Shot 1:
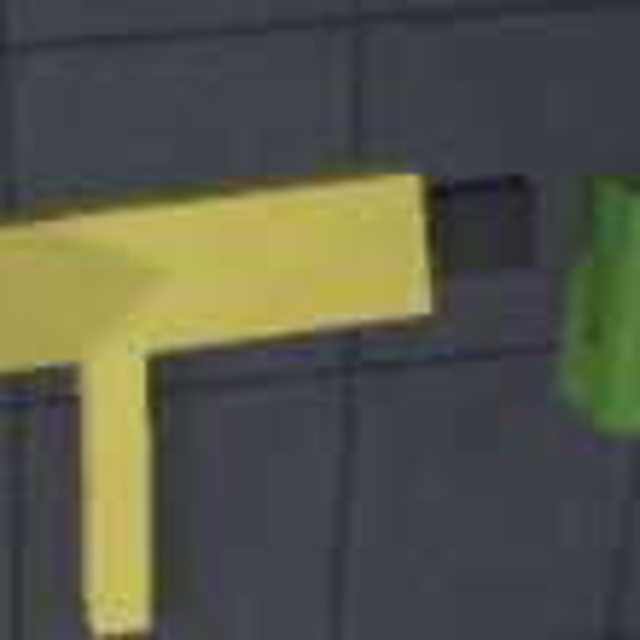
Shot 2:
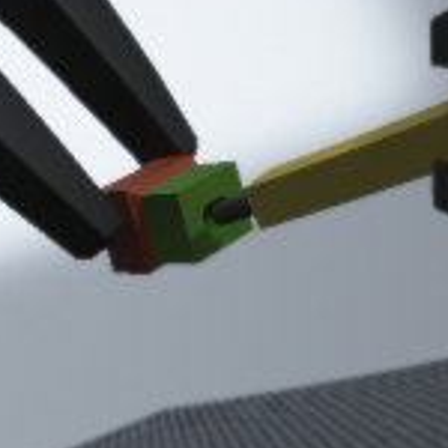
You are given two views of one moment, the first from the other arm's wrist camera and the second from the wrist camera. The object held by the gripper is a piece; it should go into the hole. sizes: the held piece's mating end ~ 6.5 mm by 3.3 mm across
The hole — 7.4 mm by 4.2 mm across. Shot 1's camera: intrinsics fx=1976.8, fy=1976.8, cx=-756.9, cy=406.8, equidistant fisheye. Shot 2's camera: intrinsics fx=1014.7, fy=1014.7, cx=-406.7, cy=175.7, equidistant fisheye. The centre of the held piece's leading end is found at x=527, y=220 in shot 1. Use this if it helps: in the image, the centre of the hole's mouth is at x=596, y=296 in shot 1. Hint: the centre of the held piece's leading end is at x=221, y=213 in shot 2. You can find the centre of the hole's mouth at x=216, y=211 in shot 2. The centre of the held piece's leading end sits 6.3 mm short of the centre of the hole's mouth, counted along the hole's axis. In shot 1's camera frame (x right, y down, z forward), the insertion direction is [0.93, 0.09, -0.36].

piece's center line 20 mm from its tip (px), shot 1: x=266, y=255
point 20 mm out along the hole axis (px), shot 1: x=334, y=269
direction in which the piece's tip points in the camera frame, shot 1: [0.96, -0.13, -0.25]
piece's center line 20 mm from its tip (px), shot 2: x=315, y=181
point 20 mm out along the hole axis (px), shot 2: x=300, y=208
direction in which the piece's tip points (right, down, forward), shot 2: [-0.28, 0.26, 0.92]
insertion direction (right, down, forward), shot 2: [-0.17, 0.05, 0.98]
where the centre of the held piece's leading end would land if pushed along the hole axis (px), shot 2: x=196, y=214
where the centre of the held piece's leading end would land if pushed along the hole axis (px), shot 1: x=609, y=229

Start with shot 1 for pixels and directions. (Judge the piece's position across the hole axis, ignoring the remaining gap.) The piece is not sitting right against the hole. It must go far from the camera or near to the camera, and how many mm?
Far from the camera, by 2.1 mm.

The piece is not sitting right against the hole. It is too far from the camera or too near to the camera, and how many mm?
Too near to the camera, by 2.1 mm.

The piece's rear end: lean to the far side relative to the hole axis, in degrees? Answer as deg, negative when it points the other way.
-8

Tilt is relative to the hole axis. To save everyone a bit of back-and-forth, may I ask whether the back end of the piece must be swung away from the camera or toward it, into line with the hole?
Away

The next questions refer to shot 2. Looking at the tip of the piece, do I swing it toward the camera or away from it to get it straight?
Away
